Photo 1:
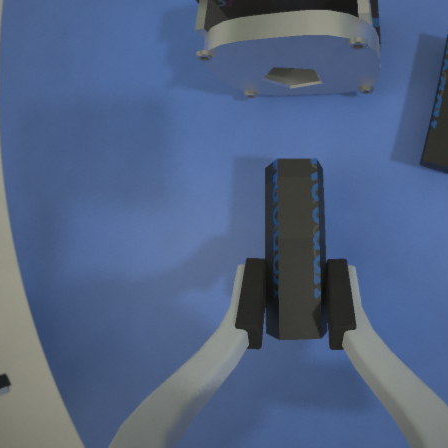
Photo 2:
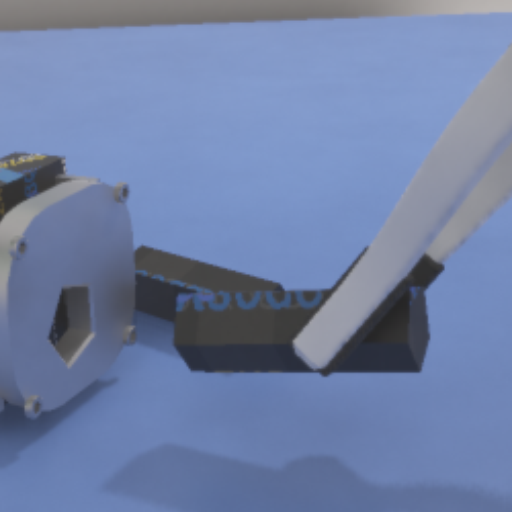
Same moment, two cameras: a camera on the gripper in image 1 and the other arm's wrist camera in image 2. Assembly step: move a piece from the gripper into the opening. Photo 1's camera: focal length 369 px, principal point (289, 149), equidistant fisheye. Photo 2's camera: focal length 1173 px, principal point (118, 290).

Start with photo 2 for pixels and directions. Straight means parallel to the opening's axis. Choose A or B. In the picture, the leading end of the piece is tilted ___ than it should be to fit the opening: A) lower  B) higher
A

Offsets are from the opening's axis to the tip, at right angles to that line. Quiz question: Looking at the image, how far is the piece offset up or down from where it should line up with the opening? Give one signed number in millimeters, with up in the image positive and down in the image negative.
+3 mm

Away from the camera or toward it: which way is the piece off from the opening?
away

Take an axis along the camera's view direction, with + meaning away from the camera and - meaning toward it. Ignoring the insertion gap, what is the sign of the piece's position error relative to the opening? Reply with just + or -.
+

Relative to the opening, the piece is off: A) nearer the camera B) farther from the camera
B
